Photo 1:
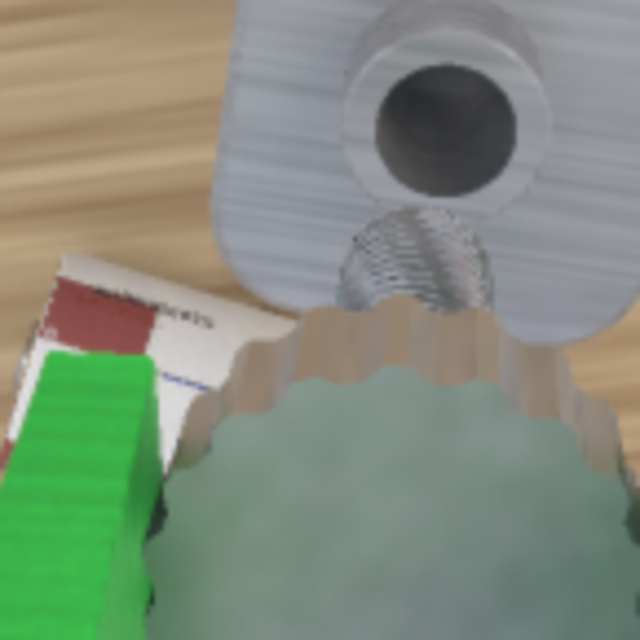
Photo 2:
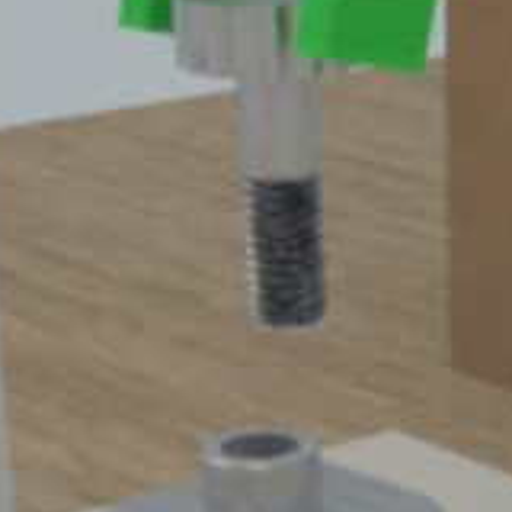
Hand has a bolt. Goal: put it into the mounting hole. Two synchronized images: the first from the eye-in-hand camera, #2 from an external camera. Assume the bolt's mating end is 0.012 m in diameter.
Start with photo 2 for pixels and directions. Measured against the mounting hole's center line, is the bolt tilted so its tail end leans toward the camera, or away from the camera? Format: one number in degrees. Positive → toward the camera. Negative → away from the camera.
+3

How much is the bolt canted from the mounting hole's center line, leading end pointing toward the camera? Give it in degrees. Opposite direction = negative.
-3

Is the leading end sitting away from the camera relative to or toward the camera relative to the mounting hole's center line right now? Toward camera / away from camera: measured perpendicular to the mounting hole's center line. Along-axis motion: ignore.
Away

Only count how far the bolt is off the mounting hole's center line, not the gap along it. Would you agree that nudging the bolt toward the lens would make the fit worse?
No
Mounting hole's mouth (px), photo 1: [445, 132]
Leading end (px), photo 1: [416, 272]
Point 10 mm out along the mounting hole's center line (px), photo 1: [447, 174]
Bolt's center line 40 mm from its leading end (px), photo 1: [400, 518]
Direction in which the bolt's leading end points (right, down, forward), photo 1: [0.04, -0.40, 0.91]
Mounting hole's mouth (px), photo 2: [260, 445]
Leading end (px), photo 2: [289, 321]
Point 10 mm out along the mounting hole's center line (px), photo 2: [257, 382]
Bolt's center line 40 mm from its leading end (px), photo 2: [275, 52]
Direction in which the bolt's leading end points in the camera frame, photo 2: [0.04, 0.89, 0.45]
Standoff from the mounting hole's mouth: 19 mm
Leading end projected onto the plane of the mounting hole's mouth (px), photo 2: [294, 440]
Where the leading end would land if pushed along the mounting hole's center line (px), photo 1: [415, 184]

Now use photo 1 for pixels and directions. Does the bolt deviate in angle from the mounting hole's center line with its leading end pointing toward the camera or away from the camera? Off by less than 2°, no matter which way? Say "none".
Away

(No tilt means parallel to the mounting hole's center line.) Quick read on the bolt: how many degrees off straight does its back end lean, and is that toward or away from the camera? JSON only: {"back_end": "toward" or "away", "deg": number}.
{"back_end": "toward", "deg": 3}
